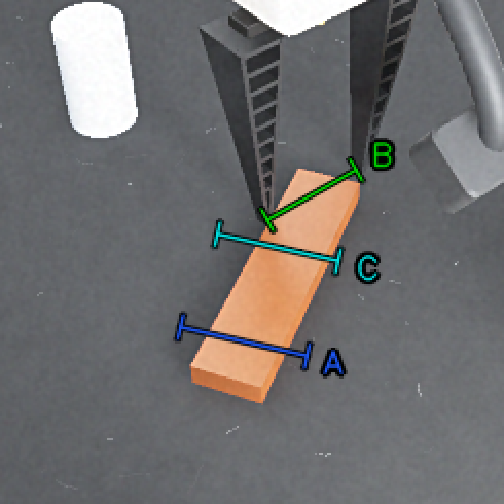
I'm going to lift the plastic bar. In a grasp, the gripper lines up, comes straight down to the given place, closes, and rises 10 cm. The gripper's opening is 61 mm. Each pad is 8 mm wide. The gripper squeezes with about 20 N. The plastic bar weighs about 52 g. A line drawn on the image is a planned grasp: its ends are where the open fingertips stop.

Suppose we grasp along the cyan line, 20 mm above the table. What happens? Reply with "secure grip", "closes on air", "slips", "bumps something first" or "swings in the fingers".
closes on air
